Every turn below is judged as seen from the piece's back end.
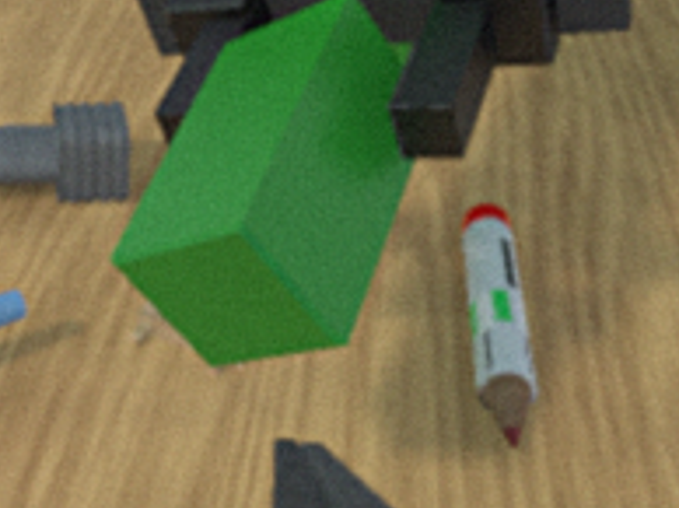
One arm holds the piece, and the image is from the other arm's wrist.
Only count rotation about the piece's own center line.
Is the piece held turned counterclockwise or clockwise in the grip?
clockwise
